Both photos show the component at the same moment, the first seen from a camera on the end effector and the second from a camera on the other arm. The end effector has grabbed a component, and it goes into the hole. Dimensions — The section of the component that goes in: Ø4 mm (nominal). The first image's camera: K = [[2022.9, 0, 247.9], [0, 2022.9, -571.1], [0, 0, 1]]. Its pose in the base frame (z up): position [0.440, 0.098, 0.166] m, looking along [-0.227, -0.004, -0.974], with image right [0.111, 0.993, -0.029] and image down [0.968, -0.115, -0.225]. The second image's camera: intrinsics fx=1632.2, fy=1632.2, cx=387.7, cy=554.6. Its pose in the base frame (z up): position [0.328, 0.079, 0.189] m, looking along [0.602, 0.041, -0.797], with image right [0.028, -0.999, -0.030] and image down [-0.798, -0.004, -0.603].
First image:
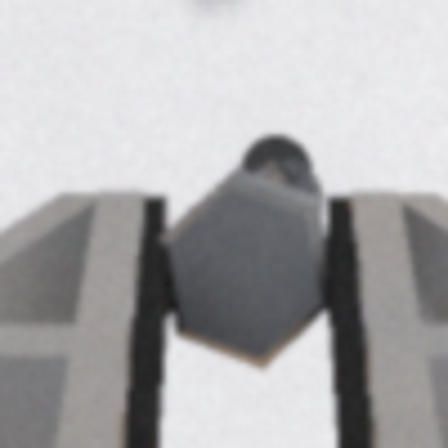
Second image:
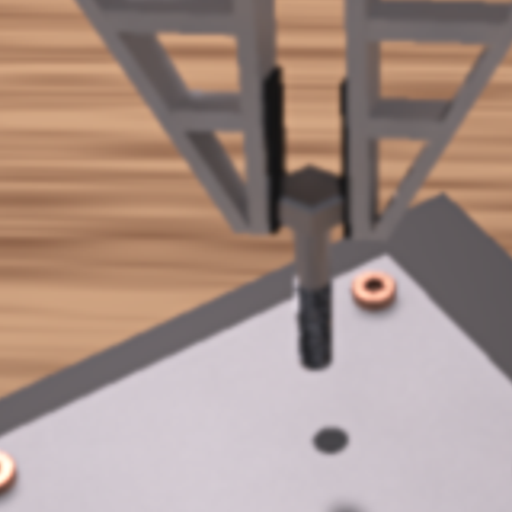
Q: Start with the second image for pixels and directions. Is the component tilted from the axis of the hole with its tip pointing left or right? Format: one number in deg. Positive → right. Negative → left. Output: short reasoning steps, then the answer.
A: Tip at (315, 359)
20 mm back along its center line: (312, 227)
If it were straight, that would be at (302, 222)
The difference has a component of 8.7 px right
At about 9.82 px/mm, that's 8.7 / 9.82 = 0.9 mm
Its tail end leans asin(0.9 / 20) = 3° that way, so its tip points left
Answer: -3
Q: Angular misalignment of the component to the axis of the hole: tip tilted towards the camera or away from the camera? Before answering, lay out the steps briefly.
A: Tip at (315, 359)
20 mm back along its center line: (312, 227)
If it were straight, that would be at (302, 222)
The difference has a component of 5.7 px towards the camera
At about 6.61 px/mm, that's 5.7 / 6.61 = 0.9 mm
Its tail end leans asin(0.9 / 20) = 3° that way, so its tip points away from the camera
Answer: away
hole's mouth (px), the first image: (276, 174)
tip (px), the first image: (286, 198)
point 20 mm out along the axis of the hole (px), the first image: (269, 229)
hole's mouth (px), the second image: (330, 440)
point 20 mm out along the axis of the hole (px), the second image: (320, 319)
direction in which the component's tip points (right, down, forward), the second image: [-0.02, 0.57, 0.82]
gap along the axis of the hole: 14.3 mm
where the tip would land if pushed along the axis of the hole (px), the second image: (323, 443)
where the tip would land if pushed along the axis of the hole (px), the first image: (289, 162)
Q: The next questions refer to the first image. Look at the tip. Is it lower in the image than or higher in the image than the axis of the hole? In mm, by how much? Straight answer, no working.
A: higher, 0.6 mm
